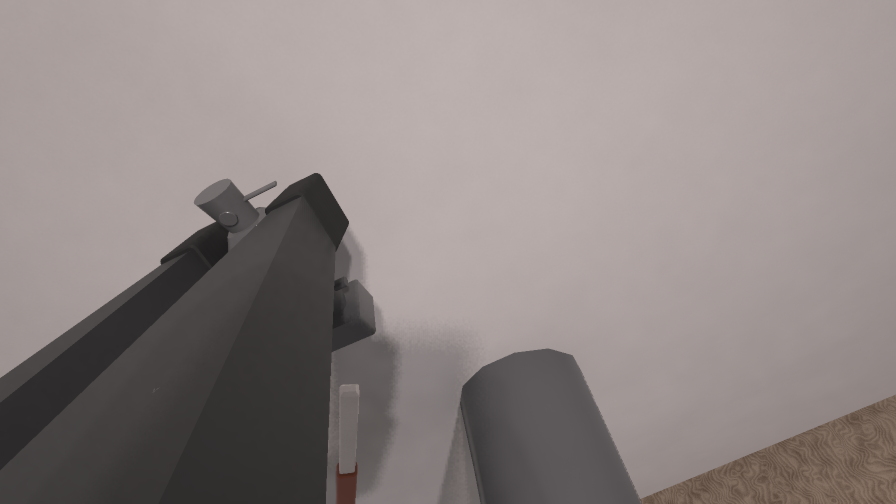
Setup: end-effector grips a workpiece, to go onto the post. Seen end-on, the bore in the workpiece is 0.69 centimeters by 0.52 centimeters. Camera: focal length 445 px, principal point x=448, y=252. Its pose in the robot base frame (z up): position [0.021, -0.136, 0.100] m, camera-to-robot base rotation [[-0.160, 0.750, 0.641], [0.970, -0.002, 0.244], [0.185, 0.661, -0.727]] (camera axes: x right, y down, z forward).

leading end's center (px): x=350, y=324
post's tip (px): x=349, y=388
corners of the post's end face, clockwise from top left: x=342, y=385, x=356, y=384, x=356, y=391, x=342, y=392
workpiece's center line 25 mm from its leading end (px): x=304, y=279
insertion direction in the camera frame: [-0.16, 0.75, 0.64]
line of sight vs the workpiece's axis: 47°
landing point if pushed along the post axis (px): x=349, y=369
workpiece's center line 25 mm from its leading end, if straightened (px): x=352, y=268
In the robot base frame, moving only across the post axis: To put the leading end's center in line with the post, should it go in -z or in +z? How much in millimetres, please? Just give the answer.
7.8 mm +z
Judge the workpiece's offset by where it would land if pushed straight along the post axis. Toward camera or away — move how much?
7.8 mm toward the camera.
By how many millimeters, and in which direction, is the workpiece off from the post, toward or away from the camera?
7.8 mm away from the camera
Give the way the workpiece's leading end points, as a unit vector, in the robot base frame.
[0.84, 0.54, -0.02]
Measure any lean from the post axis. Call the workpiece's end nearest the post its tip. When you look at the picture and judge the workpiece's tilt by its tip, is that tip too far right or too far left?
The tip is too far right.
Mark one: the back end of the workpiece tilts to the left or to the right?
left
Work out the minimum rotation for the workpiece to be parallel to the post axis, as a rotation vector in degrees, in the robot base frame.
[0, -1, -32]
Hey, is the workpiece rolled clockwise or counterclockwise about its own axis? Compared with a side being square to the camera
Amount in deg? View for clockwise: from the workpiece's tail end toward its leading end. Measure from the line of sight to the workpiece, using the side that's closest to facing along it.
32° clockwise
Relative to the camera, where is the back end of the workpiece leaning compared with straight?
Toward the camera
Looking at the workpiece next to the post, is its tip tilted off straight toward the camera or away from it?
Its tip is tilted off away from the camera.
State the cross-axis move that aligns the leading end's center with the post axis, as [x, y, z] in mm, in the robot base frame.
[0.0, -0.2, 7.8]
